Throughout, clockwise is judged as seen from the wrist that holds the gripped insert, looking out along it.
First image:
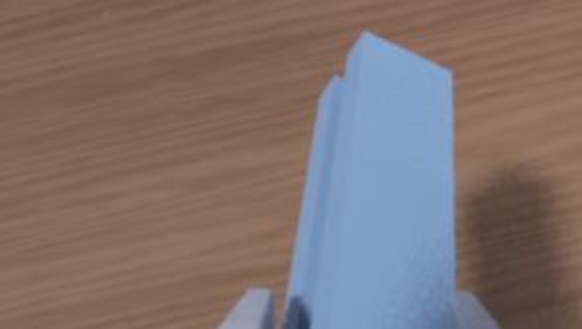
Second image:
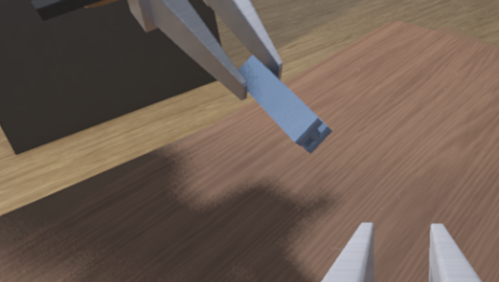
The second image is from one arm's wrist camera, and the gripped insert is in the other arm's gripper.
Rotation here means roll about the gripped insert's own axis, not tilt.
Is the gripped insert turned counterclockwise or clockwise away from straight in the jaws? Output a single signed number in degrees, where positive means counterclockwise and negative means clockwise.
-27
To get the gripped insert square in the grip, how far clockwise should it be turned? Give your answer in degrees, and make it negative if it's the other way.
-27
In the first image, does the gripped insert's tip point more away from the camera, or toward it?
away
